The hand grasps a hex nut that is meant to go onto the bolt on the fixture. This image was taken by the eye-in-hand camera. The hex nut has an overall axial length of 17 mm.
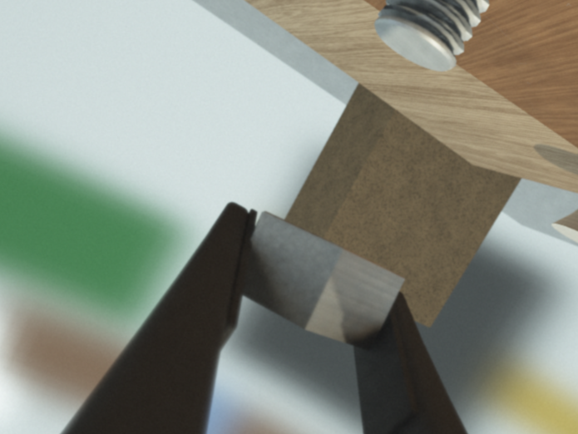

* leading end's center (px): (329, 242)
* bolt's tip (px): (412, 47)
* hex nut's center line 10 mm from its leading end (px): (310, 283)
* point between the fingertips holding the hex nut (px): (306, 268)
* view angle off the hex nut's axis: 89.2°
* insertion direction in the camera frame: [0.49, -0.86, -0.16]
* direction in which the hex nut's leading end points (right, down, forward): [0.43, -0.90, -0.08]
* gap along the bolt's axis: 44.4 mm
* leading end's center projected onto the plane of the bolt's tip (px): (435, 54)
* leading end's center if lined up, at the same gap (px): (311, 230)
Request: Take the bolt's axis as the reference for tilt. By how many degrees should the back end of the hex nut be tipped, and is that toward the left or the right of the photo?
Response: 3.9°, toward the left.
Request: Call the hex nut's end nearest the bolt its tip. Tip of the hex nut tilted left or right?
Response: Left
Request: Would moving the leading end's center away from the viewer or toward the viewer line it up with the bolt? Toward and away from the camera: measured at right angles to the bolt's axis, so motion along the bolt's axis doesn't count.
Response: away
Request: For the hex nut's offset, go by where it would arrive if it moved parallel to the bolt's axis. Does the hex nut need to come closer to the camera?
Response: No.
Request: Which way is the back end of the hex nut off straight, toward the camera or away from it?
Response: Toward the camera, by 4.8°.
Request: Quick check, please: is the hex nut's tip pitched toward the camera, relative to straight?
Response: No
